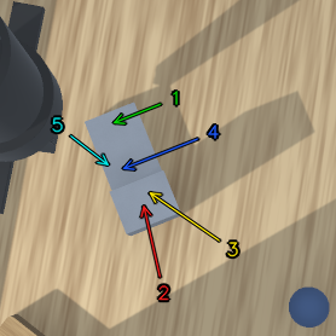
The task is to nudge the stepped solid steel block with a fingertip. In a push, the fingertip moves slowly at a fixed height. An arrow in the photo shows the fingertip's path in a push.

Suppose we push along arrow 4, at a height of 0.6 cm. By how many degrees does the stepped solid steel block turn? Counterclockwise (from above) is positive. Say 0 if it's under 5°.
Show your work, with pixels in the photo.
The push goes from (197, 139) to (123, 168).
In the photo, it goes mostly left.
The center of mass is at (138, 185).
The push's line passes above the center of mass.
Pushing left, above the center of mass, turns it counterclockwise.
Answer: 41
